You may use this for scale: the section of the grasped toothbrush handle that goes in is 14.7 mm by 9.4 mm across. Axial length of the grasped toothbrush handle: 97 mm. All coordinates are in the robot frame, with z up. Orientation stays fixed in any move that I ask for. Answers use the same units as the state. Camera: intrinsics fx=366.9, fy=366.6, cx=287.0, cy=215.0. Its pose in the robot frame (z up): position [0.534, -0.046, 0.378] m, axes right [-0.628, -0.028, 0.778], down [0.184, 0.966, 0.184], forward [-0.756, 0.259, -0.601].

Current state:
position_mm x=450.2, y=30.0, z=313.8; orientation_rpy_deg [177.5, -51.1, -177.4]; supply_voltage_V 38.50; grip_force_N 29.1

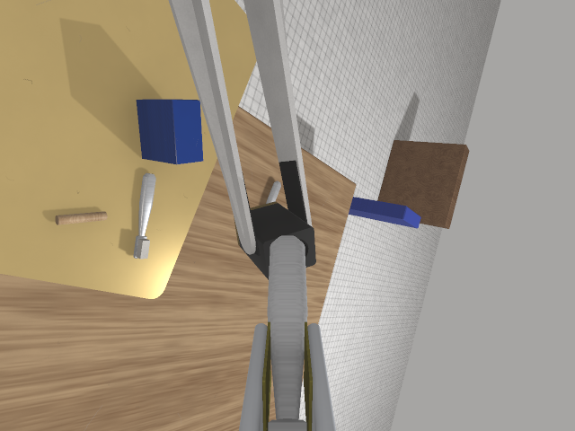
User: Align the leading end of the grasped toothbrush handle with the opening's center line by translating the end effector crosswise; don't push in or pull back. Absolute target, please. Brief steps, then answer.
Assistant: Now at x=450.2, y=30.0, z=313.8
Move by x=-4.2, y=8.8, z=1.0
x: 450.2 - 4.2 = 446.0
y: 30.0 + 8.8 = 38.8
z: 313.8 + 1.0 = 314.8
Answer: x=446.0, y=38.8, z=314.8
